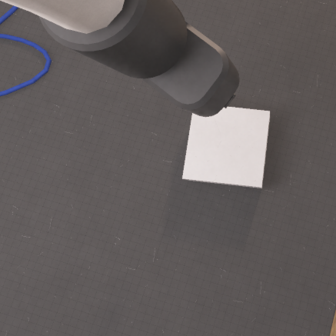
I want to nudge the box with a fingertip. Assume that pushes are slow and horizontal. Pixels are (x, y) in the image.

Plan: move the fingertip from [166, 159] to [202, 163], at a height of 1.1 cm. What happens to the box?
It slides, and turns counterclockwise by about 20° (seen from above).
